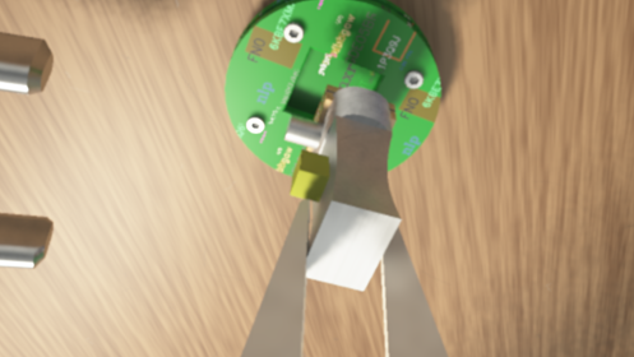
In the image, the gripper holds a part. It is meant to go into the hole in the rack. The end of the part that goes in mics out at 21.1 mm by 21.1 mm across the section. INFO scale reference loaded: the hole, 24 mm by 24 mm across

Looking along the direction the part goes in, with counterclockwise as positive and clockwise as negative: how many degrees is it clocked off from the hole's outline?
4.5°
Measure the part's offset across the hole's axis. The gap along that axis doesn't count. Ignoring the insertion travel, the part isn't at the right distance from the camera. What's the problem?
It's too far from the camera.
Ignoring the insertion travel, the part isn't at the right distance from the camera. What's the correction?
Bring it closer to the camera.
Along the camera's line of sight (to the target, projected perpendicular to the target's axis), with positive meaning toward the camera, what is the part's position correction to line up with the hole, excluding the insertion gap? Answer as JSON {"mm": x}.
{"mm": 3.1}
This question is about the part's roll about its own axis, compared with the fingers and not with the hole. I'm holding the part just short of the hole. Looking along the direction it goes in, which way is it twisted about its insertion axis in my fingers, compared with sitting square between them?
Clockwise
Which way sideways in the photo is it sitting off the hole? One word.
right
